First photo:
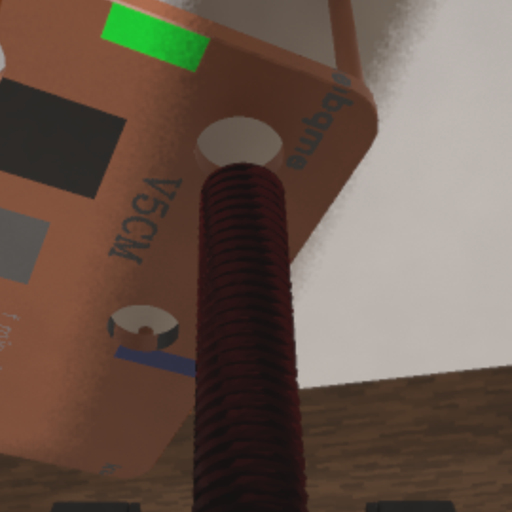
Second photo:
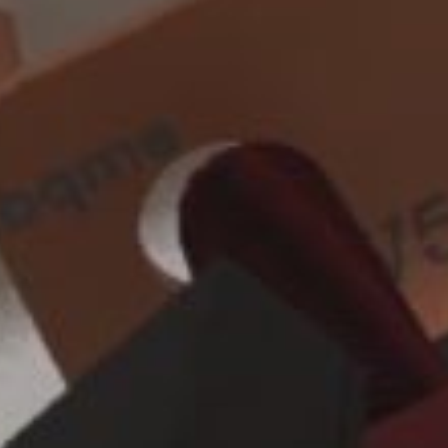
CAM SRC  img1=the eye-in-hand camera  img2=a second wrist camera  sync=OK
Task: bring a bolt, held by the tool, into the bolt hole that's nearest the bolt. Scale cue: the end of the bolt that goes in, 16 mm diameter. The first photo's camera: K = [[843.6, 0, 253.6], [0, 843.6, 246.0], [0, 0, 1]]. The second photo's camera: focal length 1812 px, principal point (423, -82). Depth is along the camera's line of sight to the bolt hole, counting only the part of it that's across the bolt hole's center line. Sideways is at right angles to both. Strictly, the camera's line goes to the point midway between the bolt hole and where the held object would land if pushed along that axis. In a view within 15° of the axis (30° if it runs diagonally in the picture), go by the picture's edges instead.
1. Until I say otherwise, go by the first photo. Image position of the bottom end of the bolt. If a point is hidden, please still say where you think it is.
(242, 192)

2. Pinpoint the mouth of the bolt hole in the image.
(239, 153)

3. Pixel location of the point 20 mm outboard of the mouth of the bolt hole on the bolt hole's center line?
(238, 226)

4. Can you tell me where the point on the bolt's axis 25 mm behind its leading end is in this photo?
(244, 293)

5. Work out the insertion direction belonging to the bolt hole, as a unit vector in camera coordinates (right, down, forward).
[0.00, -0.71, 0.71]

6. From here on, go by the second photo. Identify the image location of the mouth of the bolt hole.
(225, 223)

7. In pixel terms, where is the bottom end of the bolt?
(256, 216)

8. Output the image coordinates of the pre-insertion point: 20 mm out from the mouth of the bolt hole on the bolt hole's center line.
(256, 297)

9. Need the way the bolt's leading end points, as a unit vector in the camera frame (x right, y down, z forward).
[-0.23, -0.15, 0.96]

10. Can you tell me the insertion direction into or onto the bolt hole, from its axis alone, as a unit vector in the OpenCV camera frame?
[-0.25, -0.17, 0.95]

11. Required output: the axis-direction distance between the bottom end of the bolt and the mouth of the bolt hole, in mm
7.2

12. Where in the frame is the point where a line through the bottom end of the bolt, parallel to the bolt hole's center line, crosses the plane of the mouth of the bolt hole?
(245, 193)

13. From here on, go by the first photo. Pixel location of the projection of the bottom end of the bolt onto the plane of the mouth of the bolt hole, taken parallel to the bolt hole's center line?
(242, 168)

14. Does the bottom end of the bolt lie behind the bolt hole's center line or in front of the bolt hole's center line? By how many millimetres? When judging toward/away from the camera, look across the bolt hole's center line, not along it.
3.7 mm behind

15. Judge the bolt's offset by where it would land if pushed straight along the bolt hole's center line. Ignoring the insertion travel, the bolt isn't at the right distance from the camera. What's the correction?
Bring it closer to the camera.

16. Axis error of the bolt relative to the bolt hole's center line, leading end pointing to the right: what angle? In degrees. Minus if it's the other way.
-1
